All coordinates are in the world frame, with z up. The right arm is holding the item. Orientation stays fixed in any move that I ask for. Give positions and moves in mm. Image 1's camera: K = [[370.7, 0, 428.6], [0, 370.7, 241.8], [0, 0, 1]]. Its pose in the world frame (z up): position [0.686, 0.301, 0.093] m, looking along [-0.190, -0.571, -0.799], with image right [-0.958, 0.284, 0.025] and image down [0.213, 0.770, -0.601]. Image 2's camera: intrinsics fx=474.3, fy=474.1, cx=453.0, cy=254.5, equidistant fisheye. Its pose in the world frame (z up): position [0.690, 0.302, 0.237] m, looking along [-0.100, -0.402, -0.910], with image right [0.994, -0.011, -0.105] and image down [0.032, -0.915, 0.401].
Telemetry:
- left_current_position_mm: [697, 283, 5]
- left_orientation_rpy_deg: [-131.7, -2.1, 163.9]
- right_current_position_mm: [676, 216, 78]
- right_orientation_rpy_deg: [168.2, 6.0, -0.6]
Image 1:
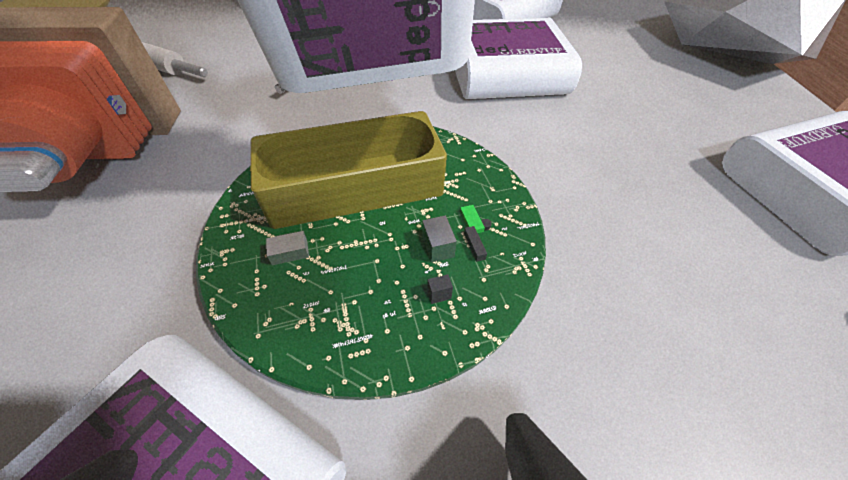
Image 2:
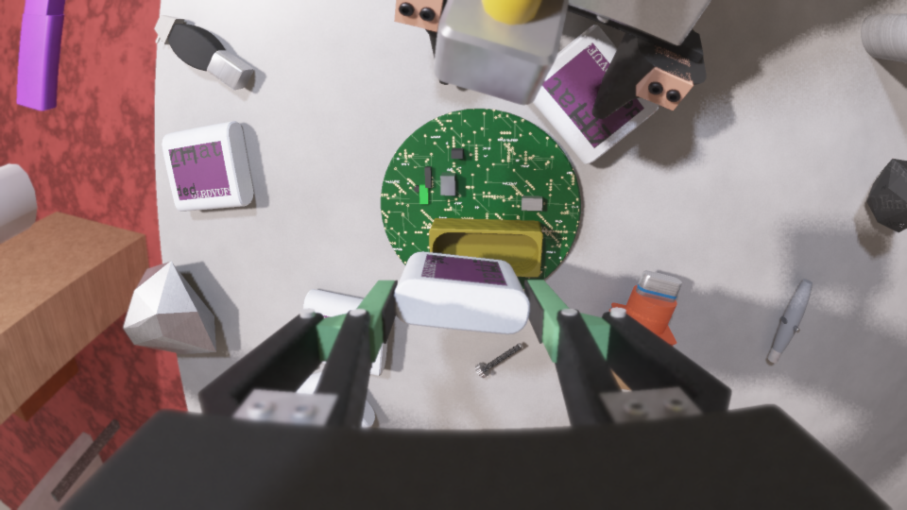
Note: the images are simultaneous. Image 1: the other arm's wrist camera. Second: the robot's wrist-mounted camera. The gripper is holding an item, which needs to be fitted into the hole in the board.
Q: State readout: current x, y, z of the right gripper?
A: [676, 216, 78]
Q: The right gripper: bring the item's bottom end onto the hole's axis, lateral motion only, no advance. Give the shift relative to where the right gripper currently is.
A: [10, 0, 0]
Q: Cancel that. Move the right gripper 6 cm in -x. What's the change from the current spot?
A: [-60, 0, 0]
